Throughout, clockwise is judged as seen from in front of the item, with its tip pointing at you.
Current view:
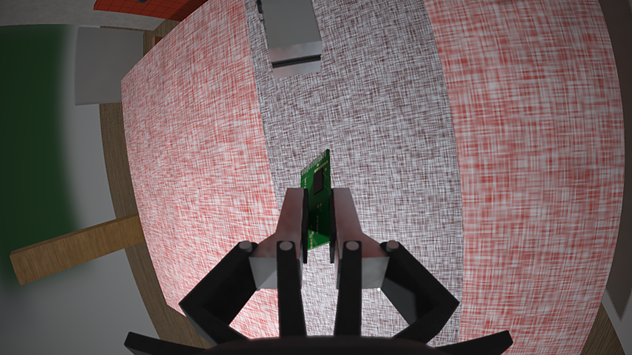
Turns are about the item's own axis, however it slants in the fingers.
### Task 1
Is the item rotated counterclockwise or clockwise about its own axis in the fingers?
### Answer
counterclockwise

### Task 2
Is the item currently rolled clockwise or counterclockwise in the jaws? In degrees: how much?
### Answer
32 degrees counterclockwise
